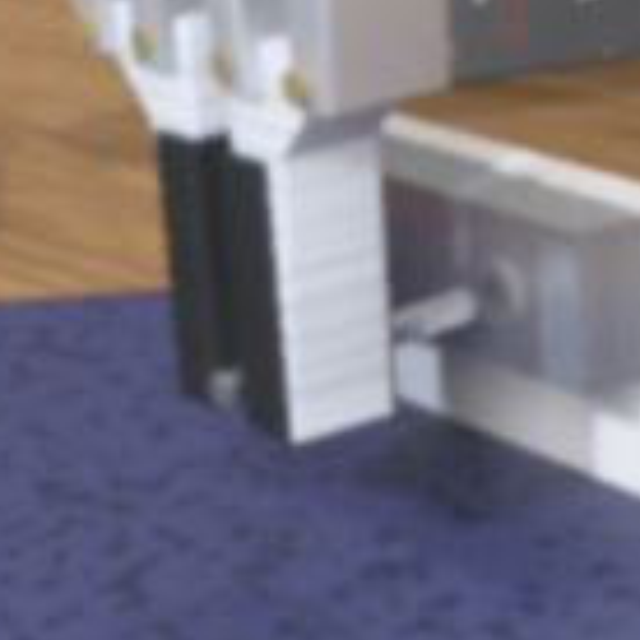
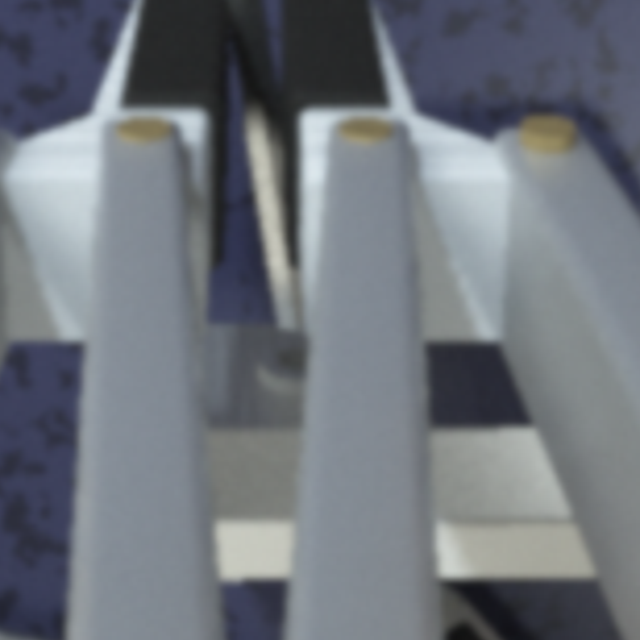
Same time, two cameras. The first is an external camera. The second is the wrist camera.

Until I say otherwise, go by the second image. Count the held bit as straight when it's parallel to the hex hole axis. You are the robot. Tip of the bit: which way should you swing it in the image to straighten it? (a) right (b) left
b

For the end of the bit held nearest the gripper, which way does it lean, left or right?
left
